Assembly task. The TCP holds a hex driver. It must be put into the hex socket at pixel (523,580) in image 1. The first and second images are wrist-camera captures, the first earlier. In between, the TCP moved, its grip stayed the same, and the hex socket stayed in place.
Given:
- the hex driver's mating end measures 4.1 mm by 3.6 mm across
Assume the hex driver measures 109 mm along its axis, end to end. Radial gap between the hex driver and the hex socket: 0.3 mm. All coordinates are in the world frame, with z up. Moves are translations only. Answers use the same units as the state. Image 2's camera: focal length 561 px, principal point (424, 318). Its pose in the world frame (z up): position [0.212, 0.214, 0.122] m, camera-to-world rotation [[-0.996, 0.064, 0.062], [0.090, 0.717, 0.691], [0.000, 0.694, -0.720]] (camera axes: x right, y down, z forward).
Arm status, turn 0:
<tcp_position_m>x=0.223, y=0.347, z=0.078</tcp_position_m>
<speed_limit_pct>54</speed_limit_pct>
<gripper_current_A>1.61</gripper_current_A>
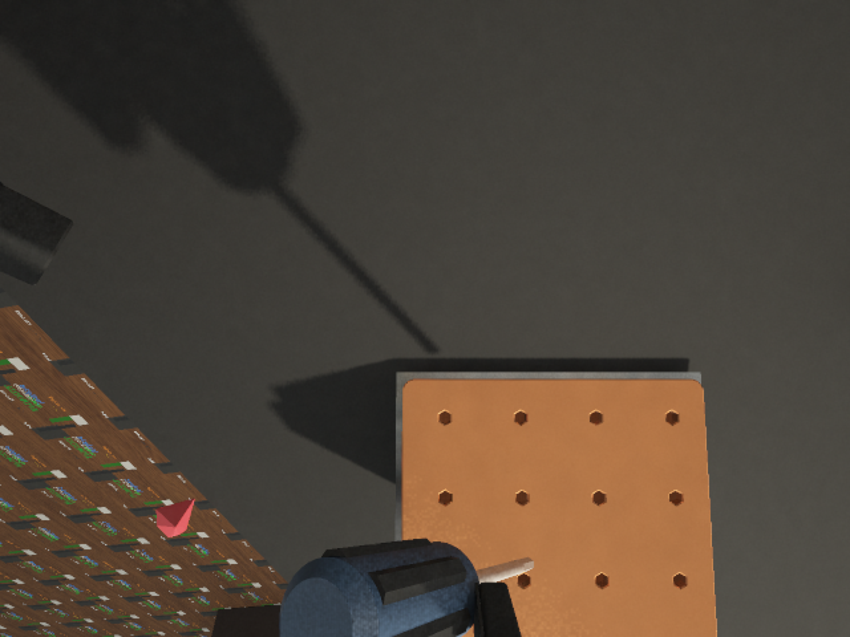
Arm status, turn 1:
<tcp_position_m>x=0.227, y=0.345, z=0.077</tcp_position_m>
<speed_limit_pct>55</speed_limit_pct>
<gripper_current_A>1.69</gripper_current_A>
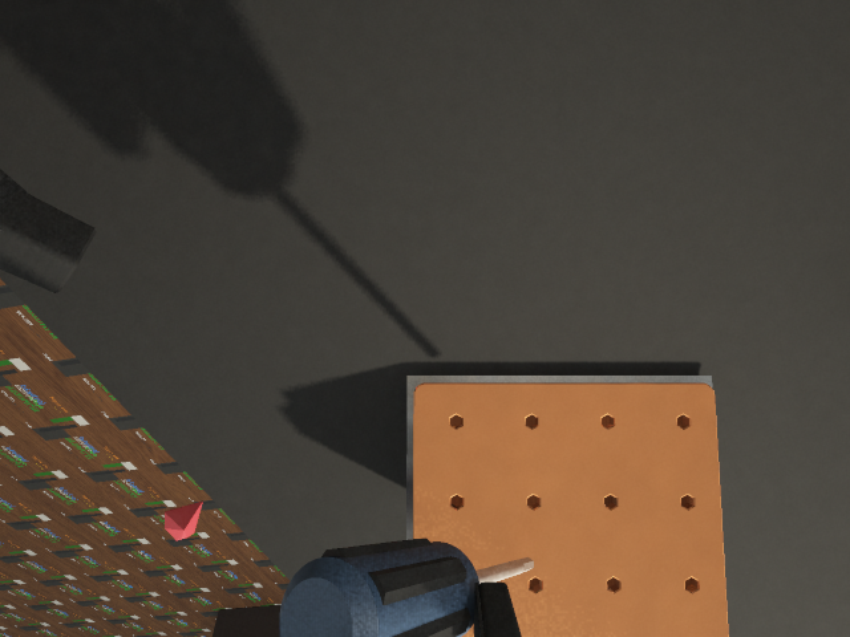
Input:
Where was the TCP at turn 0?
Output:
x=0.223, y=0.347, z=0.078
